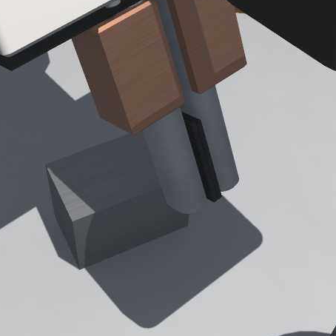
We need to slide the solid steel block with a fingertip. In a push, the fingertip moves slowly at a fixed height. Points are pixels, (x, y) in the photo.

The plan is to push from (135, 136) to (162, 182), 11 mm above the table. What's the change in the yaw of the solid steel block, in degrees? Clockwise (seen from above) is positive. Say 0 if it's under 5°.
29
